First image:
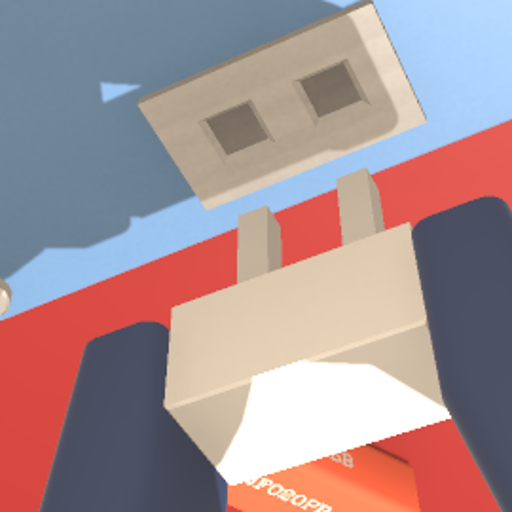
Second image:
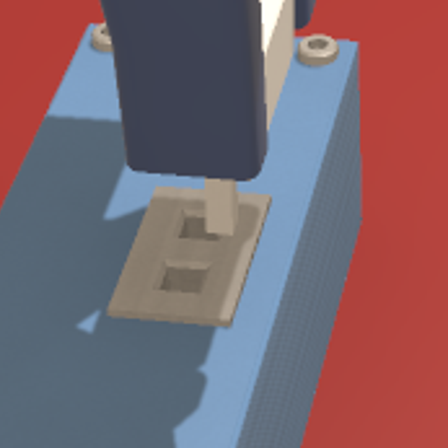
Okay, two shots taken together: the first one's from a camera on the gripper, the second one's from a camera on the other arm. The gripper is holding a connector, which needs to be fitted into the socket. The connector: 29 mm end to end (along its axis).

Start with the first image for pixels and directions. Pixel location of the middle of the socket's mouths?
(283, 113)
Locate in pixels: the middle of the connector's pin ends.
(307, 203)
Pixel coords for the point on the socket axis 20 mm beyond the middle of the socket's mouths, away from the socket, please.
(290, 219)
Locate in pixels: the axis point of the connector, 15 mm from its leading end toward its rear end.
(314, 298)
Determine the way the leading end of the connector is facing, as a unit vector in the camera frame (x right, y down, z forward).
[-0.02, -0.62, 0.79]
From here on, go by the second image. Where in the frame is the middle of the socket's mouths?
(191, 250)
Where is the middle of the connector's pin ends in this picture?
(231, 198)
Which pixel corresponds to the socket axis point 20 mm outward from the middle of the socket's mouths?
(182, 130)
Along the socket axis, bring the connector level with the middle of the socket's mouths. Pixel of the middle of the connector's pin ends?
(235, 255)
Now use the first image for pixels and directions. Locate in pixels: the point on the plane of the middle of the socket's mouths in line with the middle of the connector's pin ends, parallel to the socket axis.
(303, 154)
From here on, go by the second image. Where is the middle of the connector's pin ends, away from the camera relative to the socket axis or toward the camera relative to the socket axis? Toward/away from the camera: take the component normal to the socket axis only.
toward
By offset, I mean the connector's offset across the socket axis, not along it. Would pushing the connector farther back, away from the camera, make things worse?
No
